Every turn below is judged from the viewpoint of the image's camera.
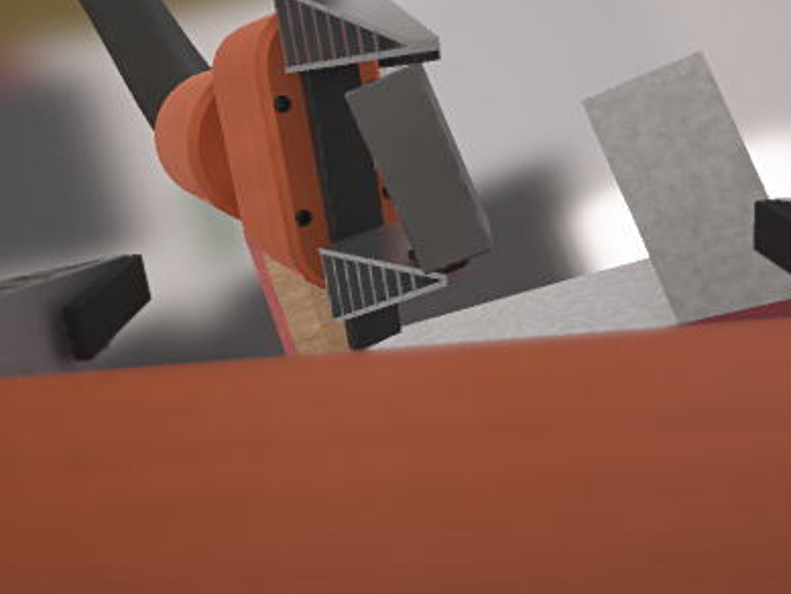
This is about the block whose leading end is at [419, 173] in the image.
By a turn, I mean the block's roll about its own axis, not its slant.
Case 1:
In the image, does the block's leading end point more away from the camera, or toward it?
Toward
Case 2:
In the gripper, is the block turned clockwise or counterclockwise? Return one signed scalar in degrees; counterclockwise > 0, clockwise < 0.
15
